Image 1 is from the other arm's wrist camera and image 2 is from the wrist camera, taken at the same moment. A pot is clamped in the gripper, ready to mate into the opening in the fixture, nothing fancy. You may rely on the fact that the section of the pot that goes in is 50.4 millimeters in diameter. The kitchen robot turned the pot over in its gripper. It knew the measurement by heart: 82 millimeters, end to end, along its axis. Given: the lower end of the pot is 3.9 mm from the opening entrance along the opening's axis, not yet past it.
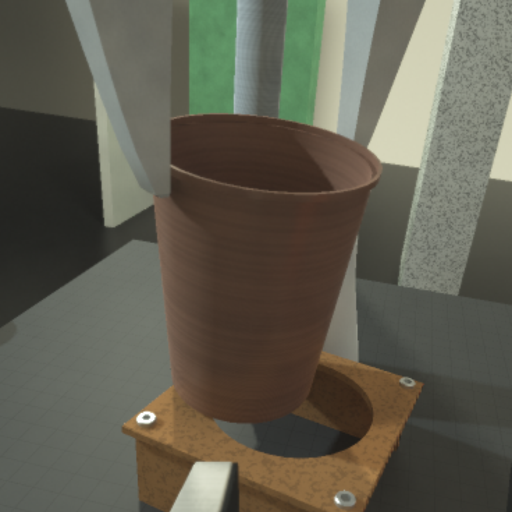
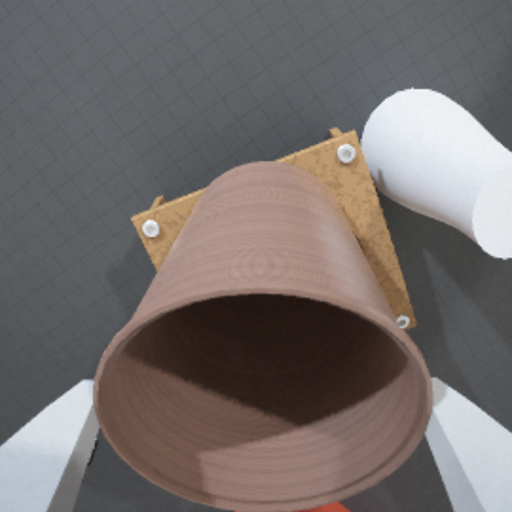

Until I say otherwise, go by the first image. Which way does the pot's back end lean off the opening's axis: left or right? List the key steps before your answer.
Tip at (242, 374)
50 mm back along its center line: (255, 250)
If it were straight, that would be at (250, 242)
The difference has a component of 5.9 px right
At about 3.18 px/mm, that's 5.9 / 3.18 = 1.9 mm
Its back end leans asin(1.9 / 50) = 2° that way, so its tip points left
Answer: right
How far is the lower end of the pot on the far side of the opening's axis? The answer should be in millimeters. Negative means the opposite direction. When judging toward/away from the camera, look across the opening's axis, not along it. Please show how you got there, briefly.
The first image: tip at (242, 374), opening at (291, 402)
The second image: tip at (267, 233), opening at (286, 281)
Let g be the gap along the axis, d the offset away from the first image's camera, and s the offset to the right in the first image
s ≈ -18.4 mm
In the first image it looks 8.0 mm out along the axis: 0.81 g + 0.58 d + 0.03 s = 8.0
In the second image it looks -16.3 mm out along the axis: 0.46 g - 0.53 d + 0.71 s = -16.3
Solving: g = 3.8 mm, d = 9.4 mm
Answer: 9.4
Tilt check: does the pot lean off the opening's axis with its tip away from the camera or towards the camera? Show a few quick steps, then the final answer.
If it were straight, the pot would be seen about 57° from end-on
It's seen about 50° from end-on
Its back end leans 57 - 50 = 7° towards the camera, so its tip points away from the camera
Answer: away
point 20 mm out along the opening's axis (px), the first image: (297, 353)
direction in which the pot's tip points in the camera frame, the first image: [-0.14, 0.80, 0.58]
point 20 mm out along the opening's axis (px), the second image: (290, 309)
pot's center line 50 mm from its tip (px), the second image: (265, 328)
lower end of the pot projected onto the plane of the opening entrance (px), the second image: (267, 229)
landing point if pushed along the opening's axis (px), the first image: (242, 383)
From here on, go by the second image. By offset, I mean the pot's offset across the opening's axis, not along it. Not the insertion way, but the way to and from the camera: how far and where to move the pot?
20.2 mm farther from the camera
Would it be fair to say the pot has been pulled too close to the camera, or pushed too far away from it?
pulled
